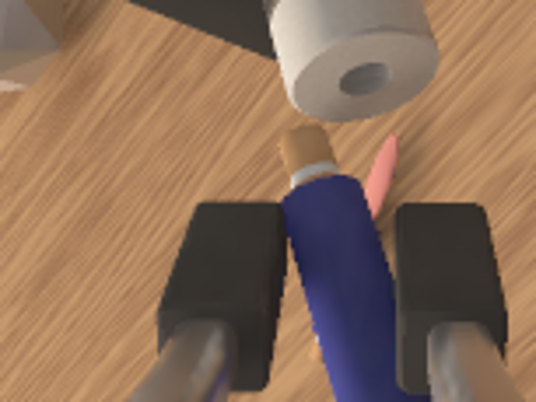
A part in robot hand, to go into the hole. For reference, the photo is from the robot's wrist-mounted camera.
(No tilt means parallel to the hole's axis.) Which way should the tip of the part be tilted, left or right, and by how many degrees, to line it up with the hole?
Right, 2 degrees

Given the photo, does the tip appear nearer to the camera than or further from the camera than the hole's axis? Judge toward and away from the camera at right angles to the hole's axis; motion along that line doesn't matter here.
Further

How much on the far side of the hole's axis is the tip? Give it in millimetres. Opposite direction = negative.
6.6

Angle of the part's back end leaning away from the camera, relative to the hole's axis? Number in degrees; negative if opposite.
2

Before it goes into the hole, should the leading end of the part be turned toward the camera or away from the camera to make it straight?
away

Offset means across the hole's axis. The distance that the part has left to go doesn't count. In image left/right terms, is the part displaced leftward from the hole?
Yes

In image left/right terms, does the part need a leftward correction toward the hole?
No

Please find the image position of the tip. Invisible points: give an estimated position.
(302, 137)

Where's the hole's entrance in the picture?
(365, 79)

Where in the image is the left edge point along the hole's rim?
(339, 86)

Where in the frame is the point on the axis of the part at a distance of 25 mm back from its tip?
(374, 367)

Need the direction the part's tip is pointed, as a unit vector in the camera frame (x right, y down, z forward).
[-0.30, -0.84, 0.45]

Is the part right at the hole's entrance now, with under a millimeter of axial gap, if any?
Yes

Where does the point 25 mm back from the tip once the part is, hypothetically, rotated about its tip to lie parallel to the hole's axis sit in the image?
(364, 367)

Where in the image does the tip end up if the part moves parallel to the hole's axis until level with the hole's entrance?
(302, 135)

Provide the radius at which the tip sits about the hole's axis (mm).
10.0 mm
